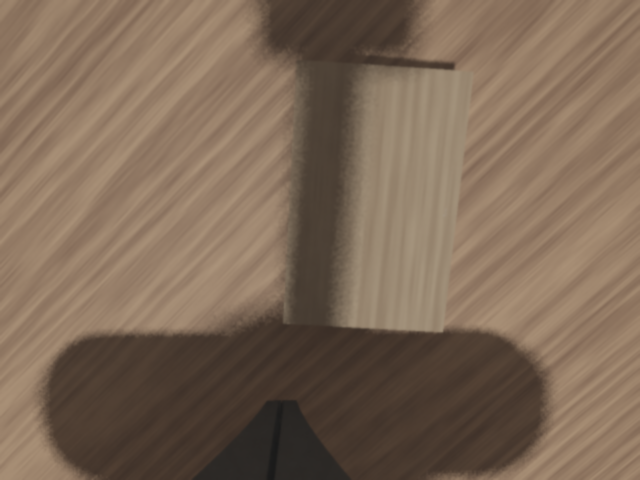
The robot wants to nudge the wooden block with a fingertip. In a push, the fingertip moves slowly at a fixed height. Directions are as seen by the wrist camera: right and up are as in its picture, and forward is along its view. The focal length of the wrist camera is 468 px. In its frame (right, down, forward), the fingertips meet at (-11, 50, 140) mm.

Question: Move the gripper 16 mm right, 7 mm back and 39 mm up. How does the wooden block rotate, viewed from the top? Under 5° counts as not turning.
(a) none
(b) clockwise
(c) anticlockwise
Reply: a
